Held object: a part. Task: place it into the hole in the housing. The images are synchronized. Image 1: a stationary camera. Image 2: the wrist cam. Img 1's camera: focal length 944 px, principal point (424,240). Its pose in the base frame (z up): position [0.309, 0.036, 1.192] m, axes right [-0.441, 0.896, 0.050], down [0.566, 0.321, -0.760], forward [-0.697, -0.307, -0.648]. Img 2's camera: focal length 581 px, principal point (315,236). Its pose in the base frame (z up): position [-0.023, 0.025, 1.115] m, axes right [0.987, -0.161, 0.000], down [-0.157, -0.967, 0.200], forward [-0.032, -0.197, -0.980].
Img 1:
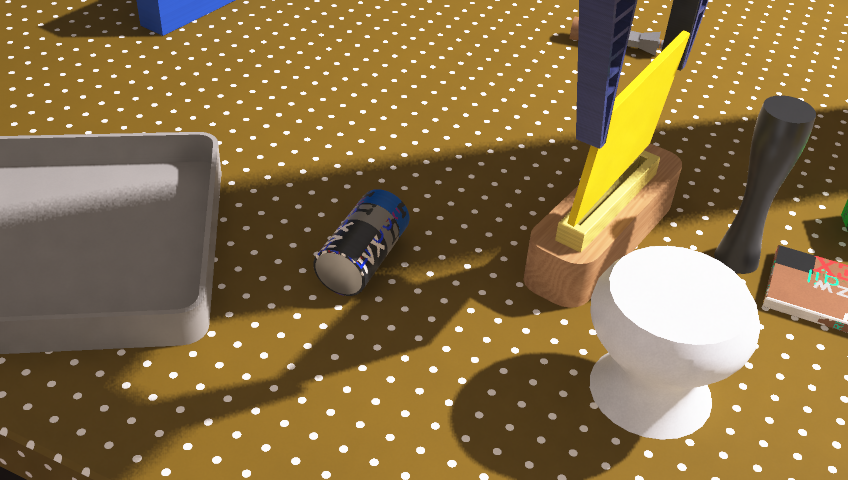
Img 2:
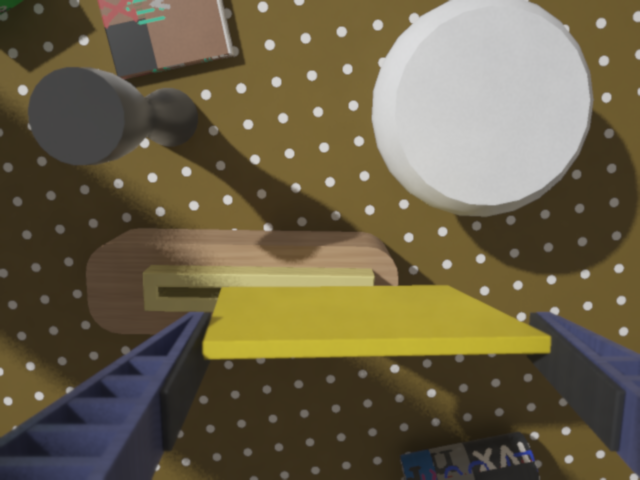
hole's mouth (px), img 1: (612,187)
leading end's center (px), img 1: (610,181)
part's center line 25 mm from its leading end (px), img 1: (624,139)
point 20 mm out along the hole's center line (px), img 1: (619,152)
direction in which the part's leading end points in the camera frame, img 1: [-0.09, 0.65, 0.76]
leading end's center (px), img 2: (337,291)
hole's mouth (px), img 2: (258,294)
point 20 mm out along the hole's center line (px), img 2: (252,313)
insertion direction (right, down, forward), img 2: [0.00, -0.20, 0.98]
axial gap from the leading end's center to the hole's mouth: 21.8 mm
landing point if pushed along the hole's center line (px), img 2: (334,272)
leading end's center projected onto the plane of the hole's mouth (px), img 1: (601,220)
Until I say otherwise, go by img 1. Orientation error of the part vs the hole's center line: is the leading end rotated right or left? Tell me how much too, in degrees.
4 degrees left
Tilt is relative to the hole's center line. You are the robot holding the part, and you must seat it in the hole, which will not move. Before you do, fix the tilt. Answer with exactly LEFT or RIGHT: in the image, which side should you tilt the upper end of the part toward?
LEFT
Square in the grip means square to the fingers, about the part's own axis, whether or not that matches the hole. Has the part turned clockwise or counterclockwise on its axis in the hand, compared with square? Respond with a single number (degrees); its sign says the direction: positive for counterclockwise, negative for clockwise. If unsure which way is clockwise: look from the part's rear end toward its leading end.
-1
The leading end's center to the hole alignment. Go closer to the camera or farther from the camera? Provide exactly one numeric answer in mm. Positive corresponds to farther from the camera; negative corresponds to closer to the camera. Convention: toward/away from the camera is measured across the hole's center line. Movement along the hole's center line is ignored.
26.4
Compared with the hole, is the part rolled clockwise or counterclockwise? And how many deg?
0 degrees
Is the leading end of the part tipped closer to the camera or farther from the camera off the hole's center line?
farther
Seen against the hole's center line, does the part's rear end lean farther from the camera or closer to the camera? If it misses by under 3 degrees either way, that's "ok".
closer
